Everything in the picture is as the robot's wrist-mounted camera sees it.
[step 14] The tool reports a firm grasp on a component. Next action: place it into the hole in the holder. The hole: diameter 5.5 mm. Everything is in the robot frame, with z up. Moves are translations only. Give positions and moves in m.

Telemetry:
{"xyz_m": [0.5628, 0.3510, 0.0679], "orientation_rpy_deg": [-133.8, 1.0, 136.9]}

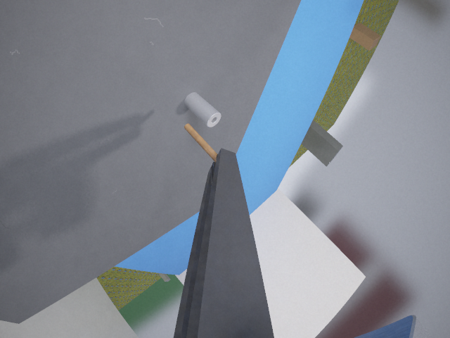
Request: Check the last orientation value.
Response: [-133.8, 1.0, 136.9]

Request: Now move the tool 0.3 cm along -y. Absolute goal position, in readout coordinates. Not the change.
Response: [0.5628, 0.3480, 0.0679]
